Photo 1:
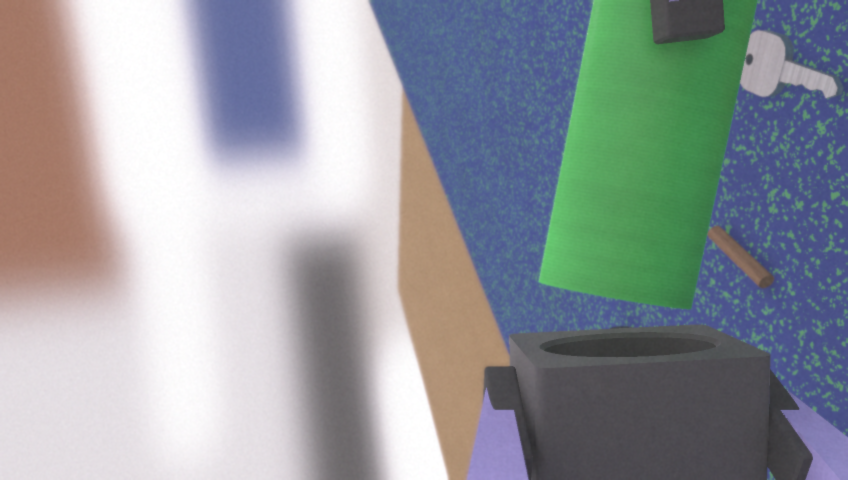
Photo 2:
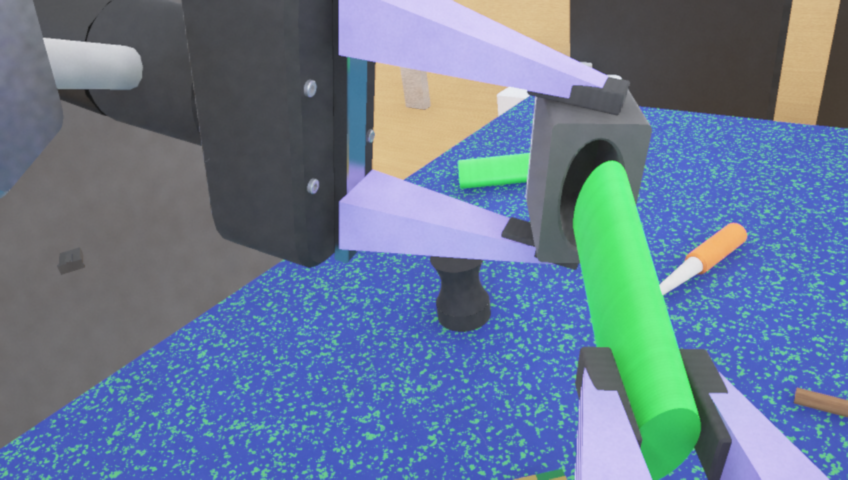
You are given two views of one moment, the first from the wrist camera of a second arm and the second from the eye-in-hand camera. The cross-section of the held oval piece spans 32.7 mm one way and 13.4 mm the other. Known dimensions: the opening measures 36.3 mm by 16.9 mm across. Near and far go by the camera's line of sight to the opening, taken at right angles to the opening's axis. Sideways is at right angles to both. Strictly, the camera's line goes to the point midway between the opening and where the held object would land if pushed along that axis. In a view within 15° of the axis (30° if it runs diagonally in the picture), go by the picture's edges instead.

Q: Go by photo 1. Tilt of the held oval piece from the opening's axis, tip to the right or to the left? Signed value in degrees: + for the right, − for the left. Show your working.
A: Tip at (615, 295)
30 mm back along its center line: (644, 151)
If it were straight, that would be at (615, 148)
The difference has a component of 29.7 px to the right
At about 5.19 px/mm, that's 29.7 / 5.19 = 5.7 mm
Its tail end leans asin(5.7 / 30) = 11° that way, so its tip points to the left
Answer: -11
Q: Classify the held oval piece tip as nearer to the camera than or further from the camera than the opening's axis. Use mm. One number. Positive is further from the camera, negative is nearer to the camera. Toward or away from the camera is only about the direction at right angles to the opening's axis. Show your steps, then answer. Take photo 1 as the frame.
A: Photo 1: tip at (615, 295), opening at (629, 343)
Photo 2: tip at (599, 208), opening at (590, 198)
Let g be the gap along the axis, d the offset away from photo 1's camera, and s the offset to the right in photo 1
s ≈ -2.9 mm
In photo 1 it looks 9.8 mm out along the axis: 0.97 g + 0.25 d = 9.8
In photo 2 it looks 1.4 mm across the axis (right is positive): 0.7 d - 0.71 s = 1.4
Solving: g = 10.3 mm, d = -0.9 mm
Answer: -0.9
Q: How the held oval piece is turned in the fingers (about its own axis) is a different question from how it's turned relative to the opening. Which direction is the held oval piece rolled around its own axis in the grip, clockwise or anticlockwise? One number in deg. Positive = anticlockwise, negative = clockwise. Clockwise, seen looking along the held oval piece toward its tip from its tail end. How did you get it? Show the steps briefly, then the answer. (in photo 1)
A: Across its tip, its midline runs from (541, 282) to (687, 307)
Square in the fingers, that would run from (541, 282) to (687, 307)
So it's rolled about 0°
Answer: 0
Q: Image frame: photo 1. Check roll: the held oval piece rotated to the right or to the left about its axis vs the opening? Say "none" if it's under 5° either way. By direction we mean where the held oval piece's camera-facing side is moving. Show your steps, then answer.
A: Across its tip, its midline runs from (541, 282) to (687, 307)
Matched to the opening, that would run from (541, 282) to (687, 307)
So it's rolled about 0°
Answer: none
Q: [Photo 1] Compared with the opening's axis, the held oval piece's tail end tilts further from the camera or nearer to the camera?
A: further
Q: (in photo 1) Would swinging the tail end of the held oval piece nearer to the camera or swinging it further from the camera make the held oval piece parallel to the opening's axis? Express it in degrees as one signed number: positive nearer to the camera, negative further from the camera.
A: +5
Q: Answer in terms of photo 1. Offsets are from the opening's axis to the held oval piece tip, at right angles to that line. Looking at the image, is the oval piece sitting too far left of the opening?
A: Yes
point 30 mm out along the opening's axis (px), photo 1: (630, 199)
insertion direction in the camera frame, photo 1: [0.03, 0.99, 0.11]
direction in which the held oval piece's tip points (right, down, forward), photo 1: [-0.18, 0.98, 0.08]
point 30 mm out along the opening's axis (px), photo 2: (612, 259)
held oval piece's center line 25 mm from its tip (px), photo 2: (616, 278)
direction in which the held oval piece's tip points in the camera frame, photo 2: [0.02, -0.73, 0.69]
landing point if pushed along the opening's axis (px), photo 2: (592, 189)
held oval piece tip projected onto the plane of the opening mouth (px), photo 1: (615, 344)
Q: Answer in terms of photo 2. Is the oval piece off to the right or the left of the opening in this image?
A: The right
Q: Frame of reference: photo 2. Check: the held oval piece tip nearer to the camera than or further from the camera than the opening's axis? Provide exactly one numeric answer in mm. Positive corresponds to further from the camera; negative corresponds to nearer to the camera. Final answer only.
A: -2.7
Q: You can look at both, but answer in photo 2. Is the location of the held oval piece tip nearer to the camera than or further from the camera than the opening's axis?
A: nearer
